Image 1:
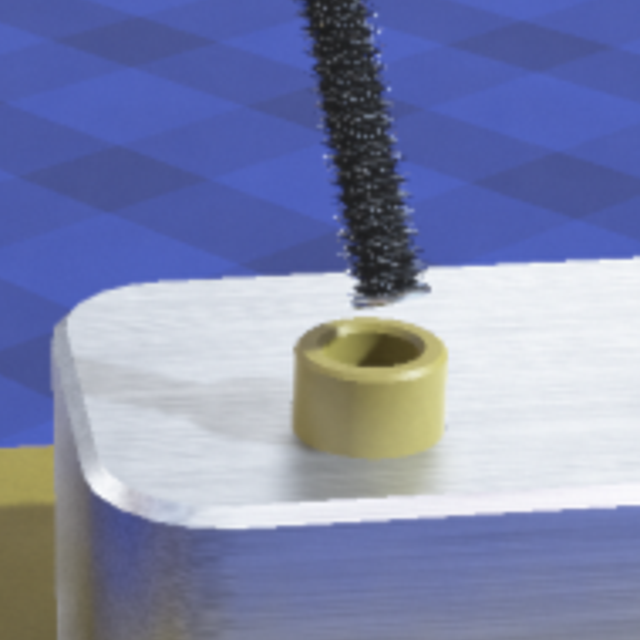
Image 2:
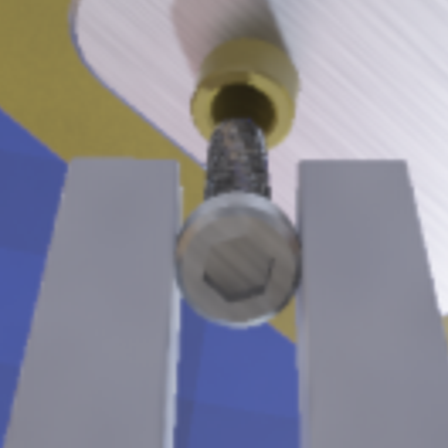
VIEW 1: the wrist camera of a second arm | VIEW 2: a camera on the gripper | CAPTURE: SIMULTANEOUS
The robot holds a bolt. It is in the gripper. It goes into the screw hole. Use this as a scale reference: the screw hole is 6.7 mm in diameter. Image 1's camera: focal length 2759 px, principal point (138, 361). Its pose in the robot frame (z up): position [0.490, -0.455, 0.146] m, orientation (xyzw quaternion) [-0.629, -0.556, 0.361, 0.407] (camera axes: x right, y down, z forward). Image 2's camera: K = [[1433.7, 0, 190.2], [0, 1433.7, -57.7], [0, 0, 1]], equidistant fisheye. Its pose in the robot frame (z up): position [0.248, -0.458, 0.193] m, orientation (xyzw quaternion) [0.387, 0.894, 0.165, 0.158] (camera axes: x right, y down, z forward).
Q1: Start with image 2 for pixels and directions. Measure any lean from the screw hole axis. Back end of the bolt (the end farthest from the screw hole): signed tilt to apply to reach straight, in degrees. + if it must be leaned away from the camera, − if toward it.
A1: 22°

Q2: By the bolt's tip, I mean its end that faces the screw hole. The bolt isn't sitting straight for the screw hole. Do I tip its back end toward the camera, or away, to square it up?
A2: Away

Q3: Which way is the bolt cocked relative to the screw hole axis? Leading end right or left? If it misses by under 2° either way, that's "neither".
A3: left

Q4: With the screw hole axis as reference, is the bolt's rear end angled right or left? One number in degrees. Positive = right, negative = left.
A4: 3

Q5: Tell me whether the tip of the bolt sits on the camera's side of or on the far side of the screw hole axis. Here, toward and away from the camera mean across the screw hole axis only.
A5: far side

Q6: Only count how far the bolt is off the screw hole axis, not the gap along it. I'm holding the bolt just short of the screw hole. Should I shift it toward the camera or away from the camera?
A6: I should shift it toward the camera.
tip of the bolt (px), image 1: (391, 301)
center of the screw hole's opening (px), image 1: (371, 345)
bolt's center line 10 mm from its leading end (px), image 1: (364, 159)
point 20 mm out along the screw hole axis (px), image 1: (380, 73)
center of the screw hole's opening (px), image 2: (241, 113)
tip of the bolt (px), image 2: (237, 145)
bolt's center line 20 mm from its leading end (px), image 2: (237, 193)
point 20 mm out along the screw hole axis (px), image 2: (214, 227)
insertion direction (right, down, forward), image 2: [0.15, -0.42, 0.90]
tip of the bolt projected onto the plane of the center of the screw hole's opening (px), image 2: (241, 126)
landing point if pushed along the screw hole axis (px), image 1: (389, 350)

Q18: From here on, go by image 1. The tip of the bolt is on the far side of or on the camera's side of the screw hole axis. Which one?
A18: camera's side
